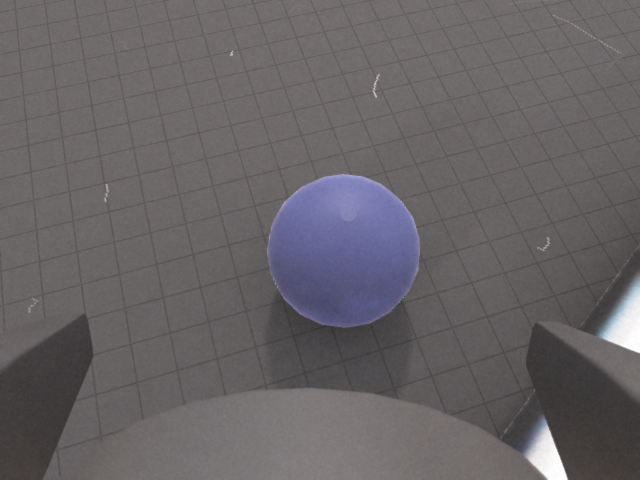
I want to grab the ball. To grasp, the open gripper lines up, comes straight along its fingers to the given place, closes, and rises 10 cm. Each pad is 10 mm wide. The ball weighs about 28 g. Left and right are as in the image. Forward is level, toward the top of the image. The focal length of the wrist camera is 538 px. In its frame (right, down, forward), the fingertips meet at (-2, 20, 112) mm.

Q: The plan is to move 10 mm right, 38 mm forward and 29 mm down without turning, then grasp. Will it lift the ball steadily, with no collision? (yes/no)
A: yes

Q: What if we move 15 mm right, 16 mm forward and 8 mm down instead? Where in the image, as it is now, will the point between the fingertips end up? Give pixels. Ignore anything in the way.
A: (374, 282)

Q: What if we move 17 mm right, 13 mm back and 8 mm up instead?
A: (402, 396)

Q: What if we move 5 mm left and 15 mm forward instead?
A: (287, 272)

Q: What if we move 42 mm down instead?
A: (310, 380)

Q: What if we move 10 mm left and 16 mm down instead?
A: (268, 355)

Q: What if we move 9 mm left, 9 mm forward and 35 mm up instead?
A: (258, 218)
